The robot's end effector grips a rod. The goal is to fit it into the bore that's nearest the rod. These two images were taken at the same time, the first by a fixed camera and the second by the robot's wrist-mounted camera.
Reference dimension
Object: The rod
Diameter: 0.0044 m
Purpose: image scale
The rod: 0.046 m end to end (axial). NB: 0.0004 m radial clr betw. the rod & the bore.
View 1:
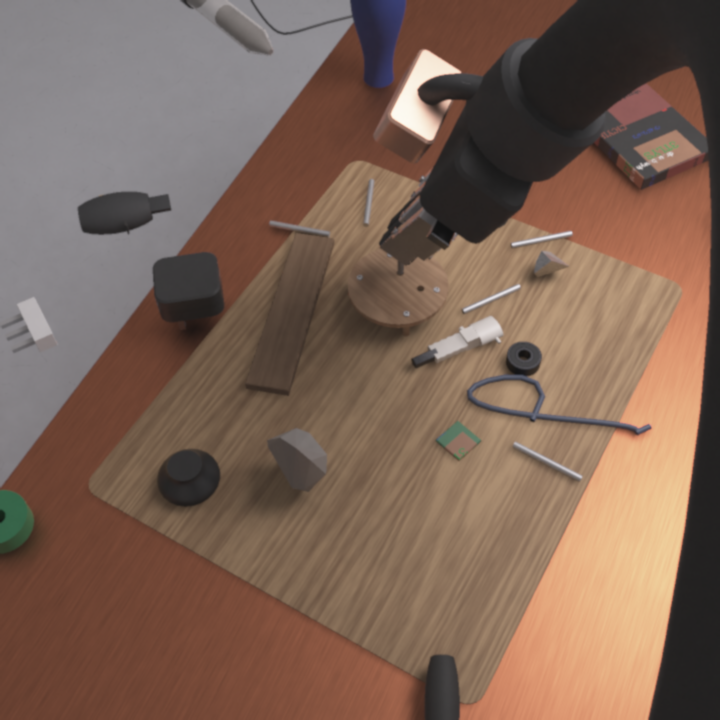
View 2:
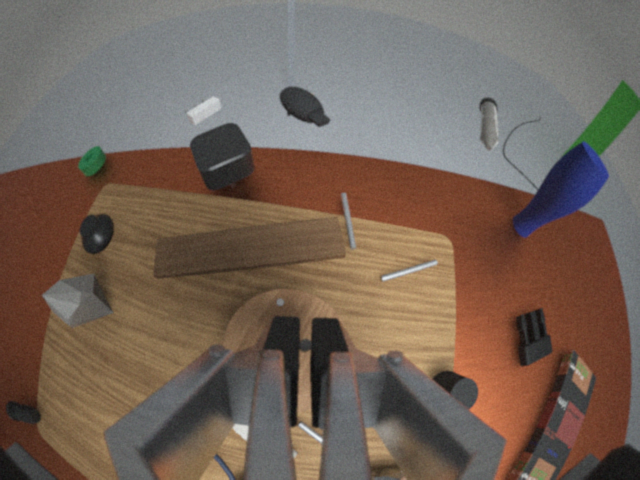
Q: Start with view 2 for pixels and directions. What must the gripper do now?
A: It's lined up and straight, so guide it straight in.
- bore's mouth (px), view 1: x=400, y=272
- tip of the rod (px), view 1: x=400, y=272
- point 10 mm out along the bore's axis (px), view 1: x=400, y=263
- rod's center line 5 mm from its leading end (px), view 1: x=400, y=267
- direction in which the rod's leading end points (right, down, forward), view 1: [0.02, 0.58, 0.82]
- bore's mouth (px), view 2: x=304, y=347
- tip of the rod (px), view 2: x=304, y=347
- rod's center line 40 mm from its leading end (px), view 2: x=305, y=345
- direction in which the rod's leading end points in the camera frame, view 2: [-0.07, 0.44, 0.90]
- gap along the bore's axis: 1 mm
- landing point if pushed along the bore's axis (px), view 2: x=304, y=348
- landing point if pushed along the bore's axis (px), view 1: x=400, y=273
